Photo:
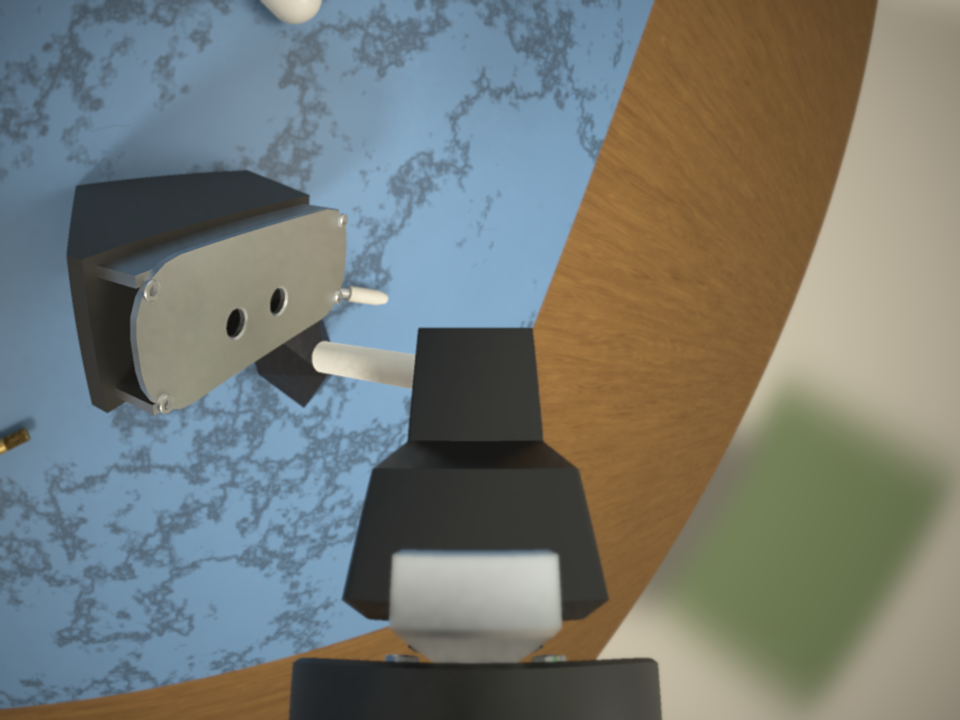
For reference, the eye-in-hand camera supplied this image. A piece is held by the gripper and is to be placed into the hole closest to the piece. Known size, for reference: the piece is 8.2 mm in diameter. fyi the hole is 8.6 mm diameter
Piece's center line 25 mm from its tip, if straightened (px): (405,380)
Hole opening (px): (237,323)
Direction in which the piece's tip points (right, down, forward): [-0.90, -0.13, 0.41]
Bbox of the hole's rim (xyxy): [227, 308, 246, 338]
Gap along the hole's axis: 27.5 mm

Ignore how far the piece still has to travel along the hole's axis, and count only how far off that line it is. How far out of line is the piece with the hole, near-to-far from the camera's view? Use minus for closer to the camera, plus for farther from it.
+3.2 mm

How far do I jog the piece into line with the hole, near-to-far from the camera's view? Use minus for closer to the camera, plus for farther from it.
-3.2 mm
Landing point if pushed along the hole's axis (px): (241,332)

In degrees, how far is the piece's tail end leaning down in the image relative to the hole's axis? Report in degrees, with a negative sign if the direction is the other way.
-5

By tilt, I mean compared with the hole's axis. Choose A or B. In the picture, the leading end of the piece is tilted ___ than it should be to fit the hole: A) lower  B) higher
A
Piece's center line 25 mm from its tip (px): (397,369)
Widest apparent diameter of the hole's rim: 30 px
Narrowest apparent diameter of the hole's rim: 18 px

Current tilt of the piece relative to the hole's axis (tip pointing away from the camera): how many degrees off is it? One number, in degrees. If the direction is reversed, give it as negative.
14

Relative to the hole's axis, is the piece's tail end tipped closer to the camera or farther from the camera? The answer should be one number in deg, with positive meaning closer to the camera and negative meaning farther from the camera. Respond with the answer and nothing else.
14

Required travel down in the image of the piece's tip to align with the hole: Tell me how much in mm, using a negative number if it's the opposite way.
-2.2

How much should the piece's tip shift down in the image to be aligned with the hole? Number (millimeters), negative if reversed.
-2.2
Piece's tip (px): (320,356)
